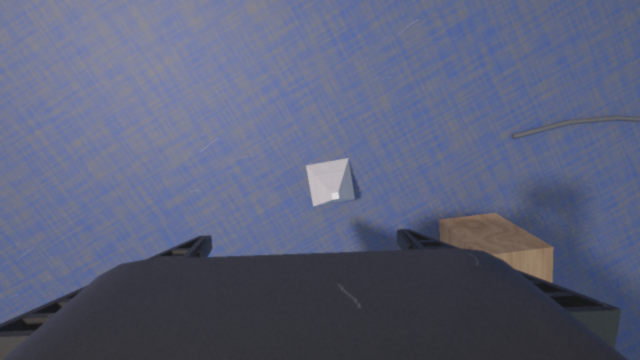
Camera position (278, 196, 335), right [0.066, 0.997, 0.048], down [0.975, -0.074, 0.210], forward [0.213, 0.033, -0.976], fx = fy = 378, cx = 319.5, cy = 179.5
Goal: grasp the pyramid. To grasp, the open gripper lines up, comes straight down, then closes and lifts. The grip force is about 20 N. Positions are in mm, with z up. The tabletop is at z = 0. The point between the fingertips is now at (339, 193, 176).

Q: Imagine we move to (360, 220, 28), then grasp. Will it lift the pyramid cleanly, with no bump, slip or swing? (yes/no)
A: yes

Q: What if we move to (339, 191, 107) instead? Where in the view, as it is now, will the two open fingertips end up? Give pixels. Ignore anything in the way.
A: (235, 200) and (367, 197)

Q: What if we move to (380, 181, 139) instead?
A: (215, 288) and (361, 283)
